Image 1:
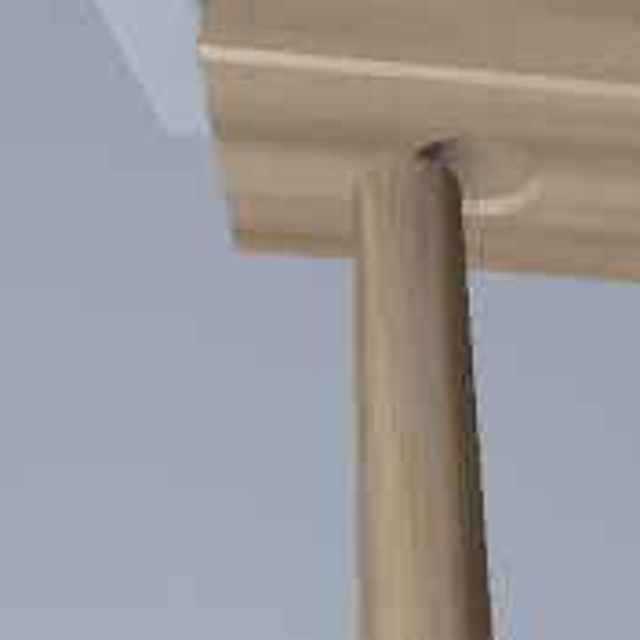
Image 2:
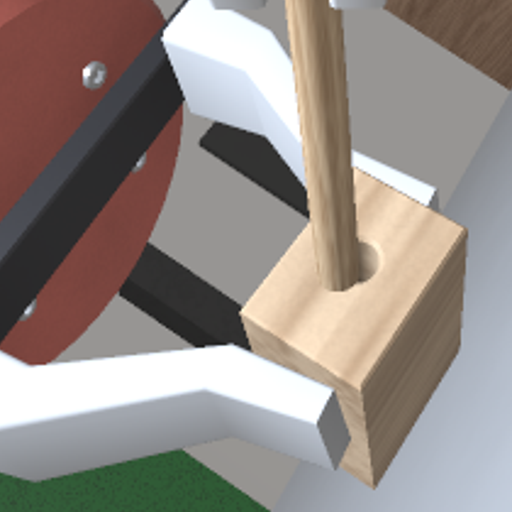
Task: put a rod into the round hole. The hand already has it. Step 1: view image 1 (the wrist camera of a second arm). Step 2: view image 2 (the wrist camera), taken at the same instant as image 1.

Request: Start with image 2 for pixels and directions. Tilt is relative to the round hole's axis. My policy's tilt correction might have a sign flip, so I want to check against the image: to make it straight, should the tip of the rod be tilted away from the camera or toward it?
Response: The tip should be tilted away from the camera.
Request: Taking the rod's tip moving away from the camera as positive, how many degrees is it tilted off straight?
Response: -10°
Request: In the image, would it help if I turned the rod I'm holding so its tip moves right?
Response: Yes
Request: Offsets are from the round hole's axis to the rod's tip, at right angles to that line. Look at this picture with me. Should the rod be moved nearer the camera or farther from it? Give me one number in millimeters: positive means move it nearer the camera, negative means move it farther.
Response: -2.6 mm
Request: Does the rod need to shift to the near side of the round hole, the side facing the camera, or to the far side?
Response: far
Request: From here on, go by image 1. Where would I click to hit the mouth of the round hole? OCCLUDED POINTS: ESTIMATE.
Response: (475, 177)
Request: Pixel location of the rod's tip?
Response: (407, 192)
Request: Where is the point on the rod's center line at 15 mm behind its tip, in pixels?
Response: (416, 418)
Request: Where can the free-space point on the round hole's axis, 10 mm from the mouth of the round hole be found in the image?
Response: (459, 326)
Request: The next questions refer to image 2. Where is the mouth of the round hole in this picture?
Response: (356, 259)
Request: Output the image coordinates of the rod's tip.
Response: (338, 273)
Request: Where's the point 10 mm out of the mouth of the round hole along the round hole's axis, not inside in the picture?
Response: (352, 225)
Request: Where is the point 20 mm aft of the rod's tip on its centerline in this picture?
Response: (329, 178)
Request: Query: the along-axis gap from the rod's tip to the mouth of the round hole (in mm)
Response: 1.7
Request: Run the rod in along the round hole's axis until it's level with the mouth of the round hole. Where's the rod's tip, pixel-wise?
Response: (339, 279)
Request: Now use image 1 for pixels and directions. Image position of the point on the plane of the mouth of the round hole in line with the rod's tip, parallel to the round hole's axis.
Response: (410, 168)
